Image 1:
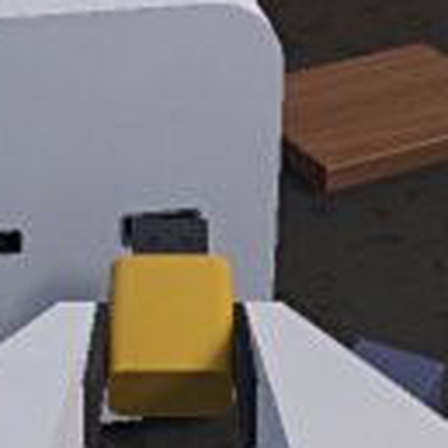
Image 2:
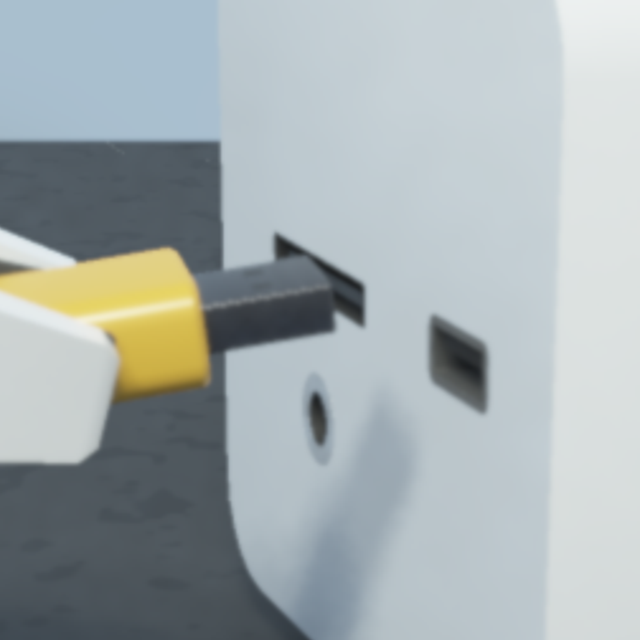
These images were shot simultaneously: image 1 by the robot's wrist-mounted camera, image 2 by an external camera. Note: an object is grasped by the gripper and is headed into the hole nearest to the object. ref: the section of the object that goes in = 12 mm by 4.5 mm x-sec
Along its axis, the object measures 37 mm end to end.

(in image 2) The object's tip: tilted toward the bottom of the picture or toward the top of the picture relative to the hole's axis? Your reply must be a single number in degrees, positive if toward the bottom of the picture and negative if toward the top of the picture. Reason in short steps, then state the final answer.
Tip at (322, 292)
10 mm back along its center line: (214, 311)
If it were straight, that would be at (217, 302)
The difference has a component of 8.8 px toward the bottom of the picture
At about 11.28 px/mm, that's 8.8 / 11.28 = 0.8 mm
Its rear end leans asin(0.8 / 10) = 5° that way, so its tip points toward the top of the picture
=> -5
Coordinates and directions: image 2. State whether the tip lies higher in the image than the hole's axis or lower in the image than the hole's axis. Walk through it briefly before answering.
Tip at (322, 292), hole at (458, 363)
Gap along the axis ≈ 13.2 mm
Pushed straight in, it lands at (457, 280)
Its miss has a component of 81.9 px toward the top of the picture
Scale that way ≈ 10.88 px/mm
Offset = 81.9 / 10.88 = 7.5 mm
=> Higher
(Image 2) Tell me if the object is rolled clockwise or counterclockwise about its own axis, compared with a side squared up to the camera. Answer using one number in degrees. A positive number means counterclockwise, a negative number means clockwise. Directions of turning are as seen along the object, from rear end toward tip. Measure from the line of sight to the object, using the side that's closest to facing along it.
-15
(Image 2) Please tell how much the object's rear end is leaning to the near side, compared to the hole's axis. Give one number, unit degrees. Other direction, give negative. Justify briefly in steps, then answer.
If it were straight, the object would be seen about 71° from end-on
It's seen about 82° from end-on
Its rear end leans 82 - 71 = 11° to the far side, so its tip points to the near side
=> -11
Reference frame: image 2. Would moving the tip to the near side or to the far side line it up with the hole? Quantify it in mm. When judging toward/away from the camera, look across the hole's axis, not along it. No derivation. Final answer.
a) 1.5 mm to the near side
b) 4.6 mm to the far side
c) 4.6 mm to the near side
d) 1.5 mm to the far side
d
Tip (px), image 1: (170, 229)
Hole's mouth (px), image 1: (160, 228)
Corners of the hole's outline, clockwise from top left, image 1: (125, 219), (195, 212), (195, 236), (126, 243)
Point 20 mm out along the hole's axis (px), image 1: (180, 291)
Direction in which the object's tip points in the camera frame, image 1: [0.00, -0.66, 0.75]
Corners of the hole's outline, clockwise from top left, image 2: (433, 323), (485, 353), (483, 404), (432, 372)
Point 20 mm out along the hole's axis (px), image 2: (254, 383)
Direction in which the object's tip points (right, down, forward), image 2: [0.98, -0.19, 0.10]
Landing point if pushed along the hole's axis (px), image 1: (157, 189)
